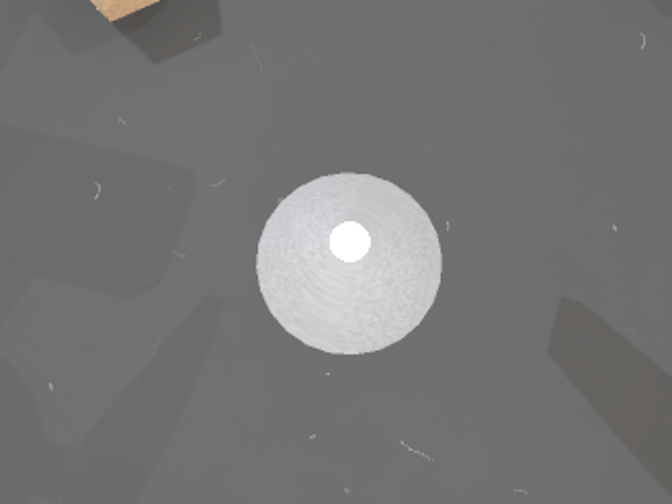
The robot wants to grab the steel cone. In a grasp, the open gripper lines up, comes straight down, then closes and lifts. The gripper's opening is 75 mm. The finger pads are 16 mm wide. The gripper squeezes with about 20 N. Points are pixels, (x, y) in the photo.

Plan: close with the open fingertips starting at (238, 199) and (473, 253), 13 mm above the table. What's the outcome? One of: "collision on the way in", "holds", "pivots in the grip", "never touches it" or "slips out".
slips out
